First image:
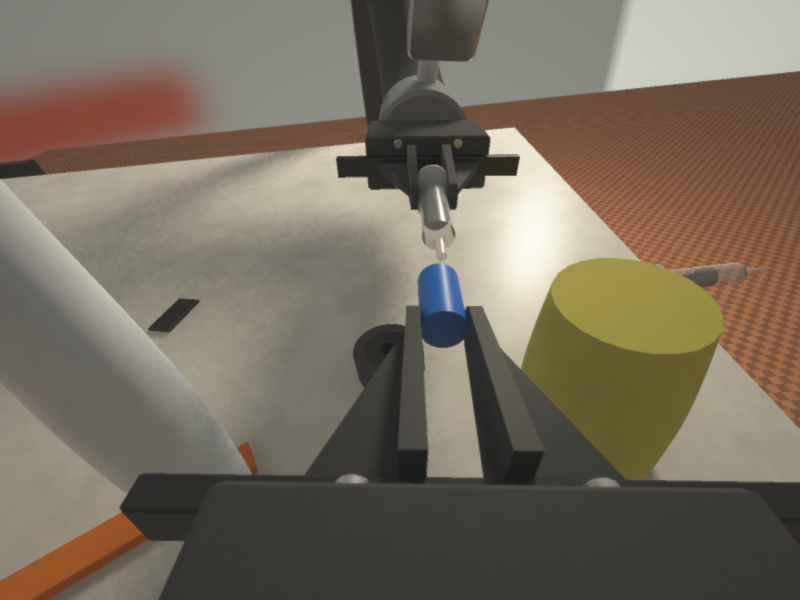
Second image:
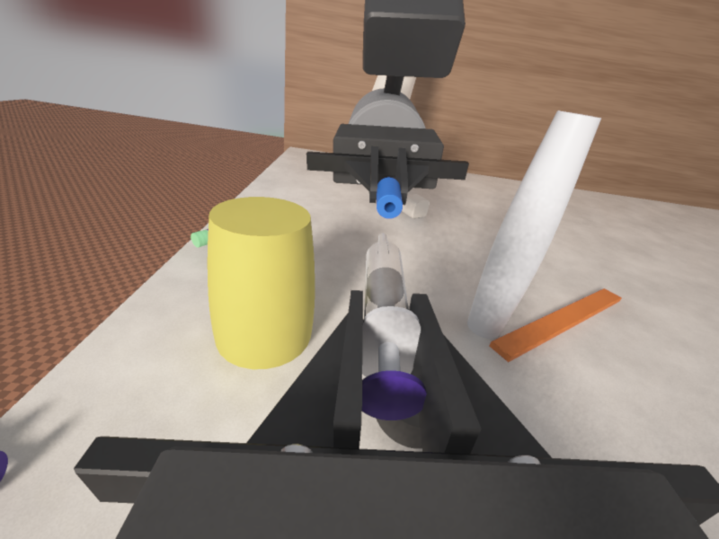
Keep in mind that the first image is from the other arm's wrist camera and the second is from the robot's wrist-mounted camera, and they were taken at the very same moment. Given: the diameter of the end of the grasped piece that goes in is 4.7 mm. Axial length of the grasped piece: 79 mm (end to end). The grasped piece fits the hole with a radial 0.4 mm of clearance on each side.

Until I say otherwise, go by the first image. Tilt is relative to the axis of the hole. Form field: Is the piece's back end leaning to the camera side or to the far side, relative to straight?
The back end leans 2° to the camera side.
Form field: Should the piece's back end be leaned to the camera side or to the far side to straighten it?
The back end should be leaned 2° to the far side.
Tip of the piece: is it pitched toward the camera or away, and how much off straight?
Away, 2°
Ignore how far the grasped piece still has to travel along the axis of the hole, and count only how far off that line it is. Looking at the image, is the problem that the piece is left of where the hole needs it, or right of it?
It's right of it.
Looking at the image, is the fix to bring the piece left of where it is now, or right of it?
The fix is to bring it left.
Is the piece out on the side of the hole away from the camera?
Yes
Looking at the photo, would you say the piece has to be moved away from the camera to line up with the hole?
No
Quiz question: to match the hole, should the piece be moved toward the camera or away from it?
Toward it
